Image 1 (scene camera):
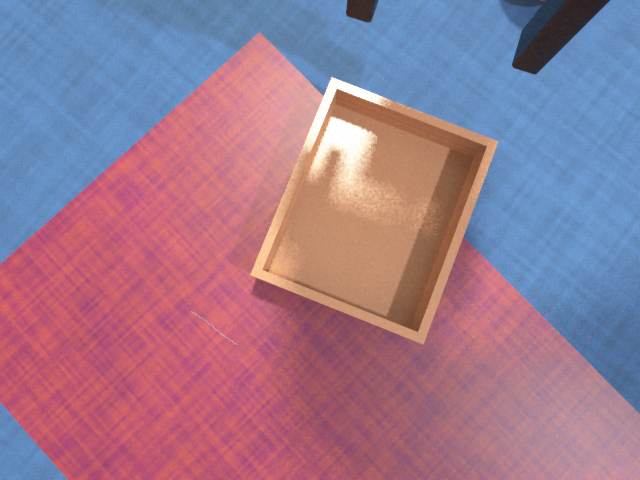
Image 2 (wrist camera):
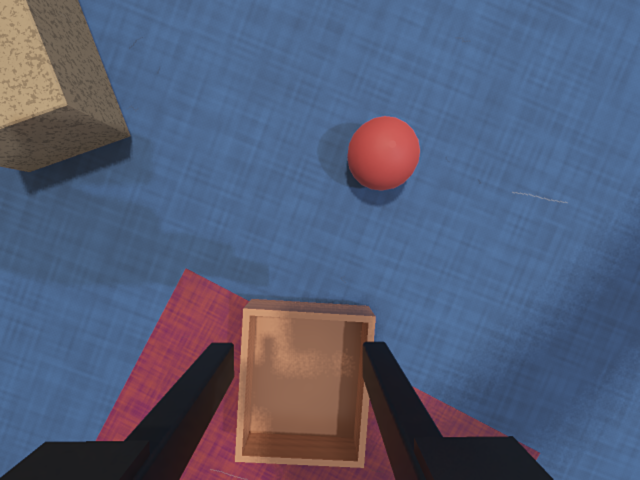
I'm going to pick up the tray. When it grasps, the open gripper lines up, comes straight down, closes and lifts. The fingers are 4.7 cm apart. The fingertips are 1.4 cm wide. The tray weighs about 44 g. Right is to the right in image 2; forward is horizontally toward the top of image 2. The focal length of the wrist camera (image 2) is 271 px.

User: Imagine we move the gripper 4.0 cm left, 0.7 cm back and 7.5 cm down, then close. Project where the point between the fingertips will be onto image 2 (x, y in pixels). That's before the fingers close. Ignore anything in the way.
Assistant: (243, 313)

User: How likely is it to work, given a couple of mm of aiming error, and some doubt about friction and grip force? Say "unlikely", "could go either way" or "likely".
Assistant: unlikely

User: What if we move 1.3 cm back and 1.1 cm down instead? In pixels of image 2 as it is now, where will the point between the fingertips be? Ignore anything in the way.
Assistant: (300, 377)

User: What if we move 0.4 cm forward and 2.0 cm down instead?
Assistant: (301, 329)

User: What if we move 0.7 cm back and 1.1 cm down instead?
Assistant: (300, 363)

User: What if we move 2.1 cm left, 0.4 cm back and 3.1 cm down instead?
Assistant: (258, 336)

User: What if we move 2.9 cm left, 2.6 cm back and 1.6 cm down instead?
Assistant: (233, 400)

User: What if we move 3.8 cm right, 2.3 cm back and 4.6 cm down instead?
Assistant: (373, 359)

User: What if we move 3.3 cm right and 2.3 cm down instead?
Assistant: (373, 334)
